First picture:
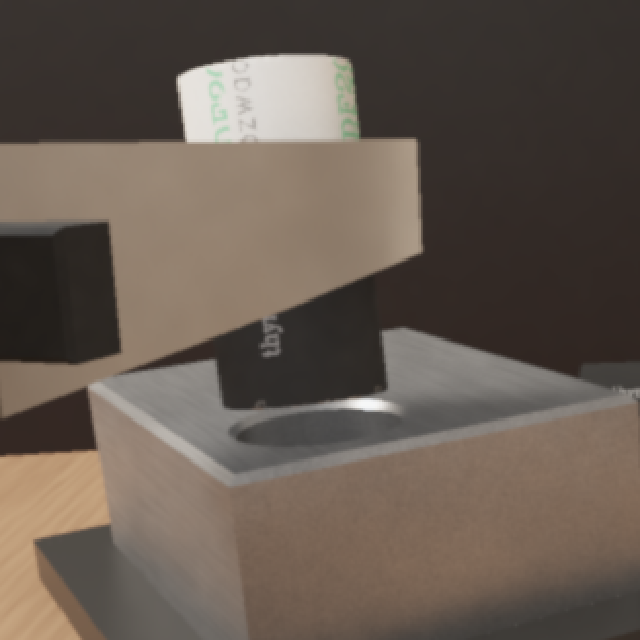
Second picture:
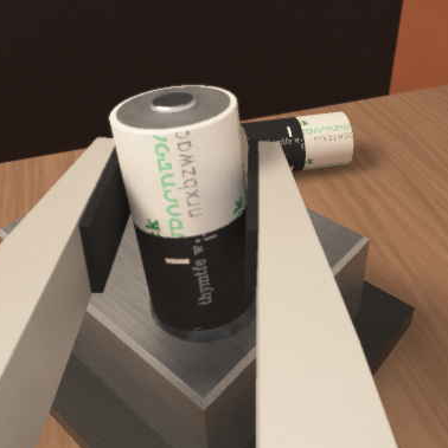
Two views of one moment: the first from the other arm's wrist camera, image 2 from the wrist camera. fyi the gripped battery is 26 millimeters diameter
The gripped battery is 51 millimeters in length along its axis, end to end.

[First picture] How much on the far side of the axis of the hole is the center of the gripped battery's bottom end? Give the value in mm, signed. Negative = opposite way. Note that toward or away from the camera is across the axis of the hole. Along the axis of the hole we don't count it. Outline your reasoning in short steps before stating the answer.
The first picture: tip at (305, 399), hole at (319, 421)
The second picture: tip at (204, 293), hole at (206, 295)
Let g be the gap along the axis, d the offset away from the first picture's camera, and s the offset to the right in the first picture
s ≈ -1.7 mm
In the first picture it looks 3.7 mm out along the axis: 0.97 g + 0.24 d = 3.7
In the second picture it looks 0.6 mm out along the axis: 0.67 g + 0.69 d + 0.27 s = 0.6
Solving: g = 4.5 mm, d = -2.9 mm
Answer: -2.9
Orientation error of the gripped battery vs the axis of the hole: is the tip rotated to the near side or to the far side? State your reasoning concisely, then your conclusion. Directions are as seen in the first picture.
If it were straight, the gripped battery would be seen about 77° from end-on
It's seen about 85° from end-on
Its tail end leans 85 - 77 = 8° to the far side, so its tip points to the near side
Answer: Near side
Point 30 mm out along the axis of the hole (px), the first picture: (298, 232)
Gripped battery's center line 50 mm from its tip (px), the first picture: (265, 70)
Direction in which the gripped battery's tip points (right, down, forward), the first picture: [0.10, 0.98, 0.16]
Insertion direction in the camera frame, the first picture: [0.08, 0.95, 0.29]
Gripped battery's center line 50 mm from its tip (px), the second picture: (173, 105)
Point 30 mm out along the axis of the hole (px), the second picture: (199, 204)
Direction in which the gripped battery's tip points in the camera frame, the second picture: [0.07, 0.89, 0.45]
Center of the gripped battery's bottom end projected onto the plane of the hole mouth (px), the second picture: (205, 305)
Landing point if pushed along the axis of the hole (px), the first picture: (309, 427)
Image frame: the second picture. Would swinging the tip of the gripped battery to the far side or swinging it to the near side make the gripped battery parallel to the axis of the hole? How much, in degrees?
Far side, 7°
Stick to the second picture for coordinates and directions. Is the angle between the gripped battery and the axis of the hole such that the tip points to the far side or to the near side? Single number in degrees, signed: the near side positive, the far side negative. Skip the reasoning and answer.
7
